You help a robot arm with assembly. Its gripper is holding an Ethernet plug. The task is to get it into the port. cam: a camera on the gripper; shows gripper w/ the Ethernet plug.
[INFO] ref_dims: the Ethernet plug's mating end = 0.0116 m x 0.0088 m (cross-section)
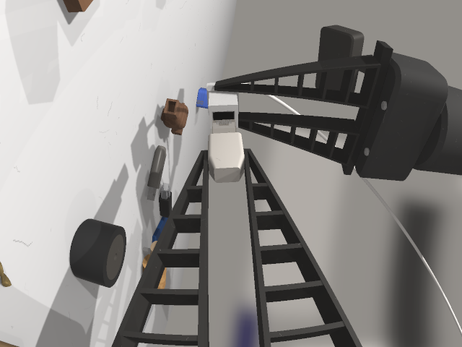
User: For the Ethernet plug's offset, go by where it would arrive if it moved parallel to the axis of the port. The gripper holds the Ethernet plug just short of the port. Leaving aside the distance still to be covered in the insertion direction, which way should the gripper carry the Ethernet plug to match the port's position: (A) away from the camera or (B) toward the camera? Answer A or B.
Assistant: A
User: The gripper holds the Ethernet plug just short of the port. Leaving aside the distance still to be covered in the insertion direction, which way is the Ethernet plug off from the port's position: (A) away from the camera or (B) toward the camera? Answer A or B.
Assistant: B
